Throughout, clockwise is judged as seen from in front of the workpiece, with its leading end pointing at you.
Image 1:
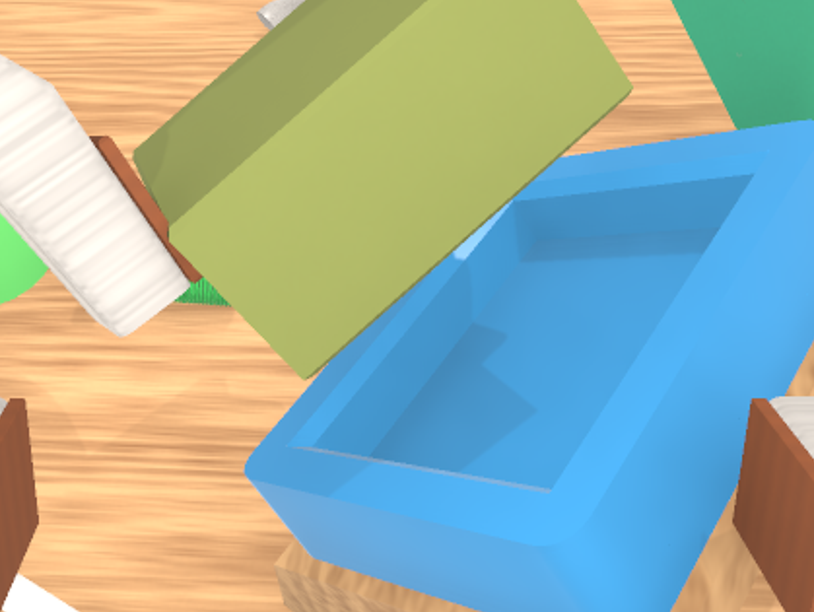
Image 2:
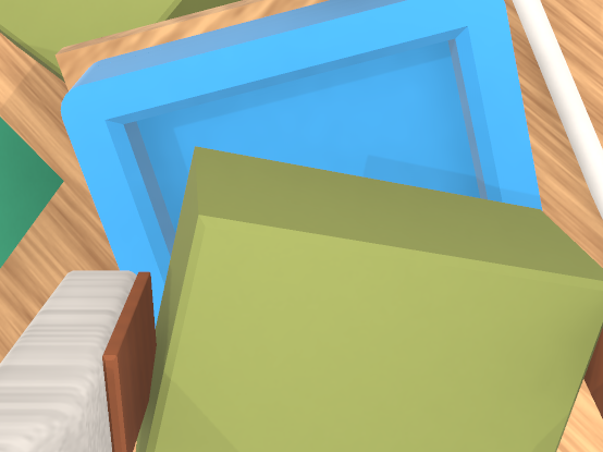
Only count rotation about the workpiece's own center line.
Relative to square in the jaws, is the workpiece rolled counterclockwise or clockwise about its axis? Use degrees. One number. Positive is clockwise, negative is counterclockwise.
-14
